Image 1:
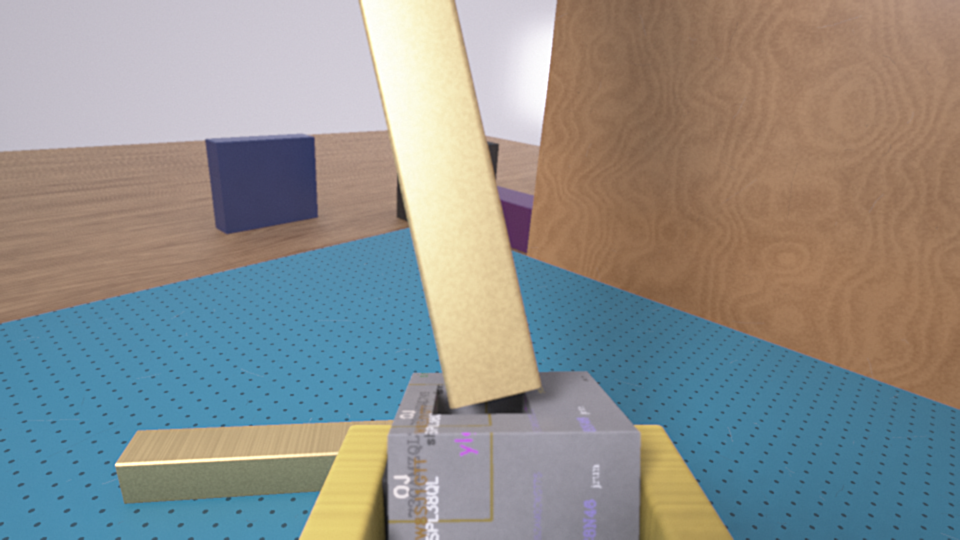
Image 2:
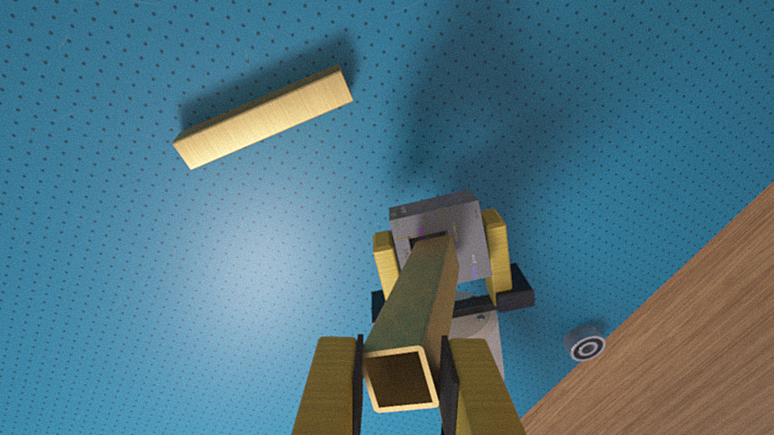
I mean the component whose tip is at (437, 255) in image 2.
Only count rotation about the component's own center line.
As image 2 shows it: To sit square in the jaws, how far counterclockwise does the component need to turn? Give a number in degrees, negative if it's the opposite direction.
-17
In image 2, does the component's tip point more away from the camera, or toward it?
Away
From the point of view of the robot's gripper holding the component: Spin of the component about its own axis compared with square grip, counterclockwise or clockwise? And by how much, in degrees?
Counterclockwise, 17 degrees
